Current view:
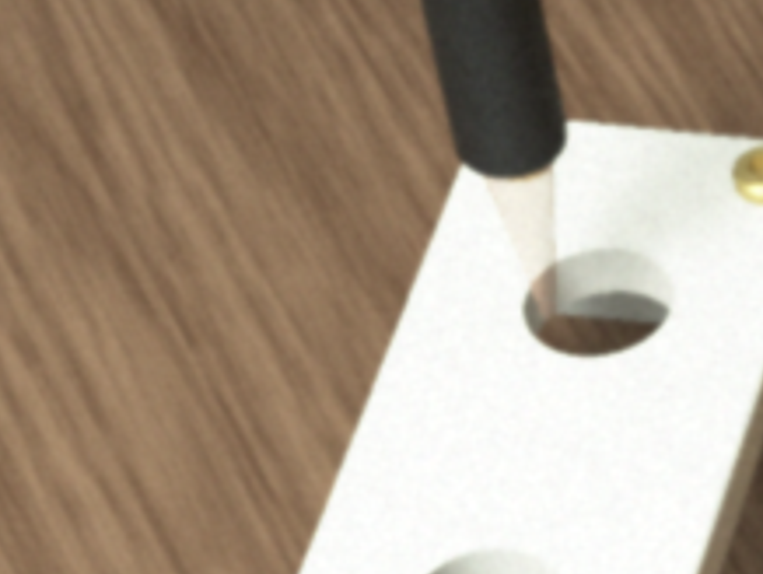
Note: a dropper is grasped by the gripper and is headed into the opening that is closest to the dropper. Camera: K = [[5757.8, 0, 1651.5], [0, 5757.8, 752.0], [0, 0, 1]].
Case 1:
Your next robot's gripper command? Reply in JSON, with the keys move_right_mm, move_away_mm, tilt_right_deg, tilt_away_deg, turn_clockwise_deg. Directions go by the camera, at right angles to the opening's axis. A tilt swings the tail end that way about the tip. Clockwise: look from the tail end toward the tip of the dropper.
{"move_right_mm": 4.5, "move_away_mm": 0.0, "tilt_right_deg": -1, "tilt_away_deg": 2, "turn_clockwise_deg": 0}
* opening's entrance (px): (598,302)
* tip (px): (549,312)
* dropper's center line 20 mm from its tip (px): (515,158)
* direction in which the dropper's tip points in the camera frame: [0.00, 0.62, 0.79]
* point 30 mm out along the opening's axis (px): (542,63)
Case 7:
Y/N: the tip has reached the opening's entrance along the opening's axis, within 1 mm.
yes
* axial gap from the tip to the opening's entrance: 0 mm
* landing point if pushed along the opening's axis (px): (549,313)
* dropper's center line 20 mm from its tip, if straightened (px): (511,155)
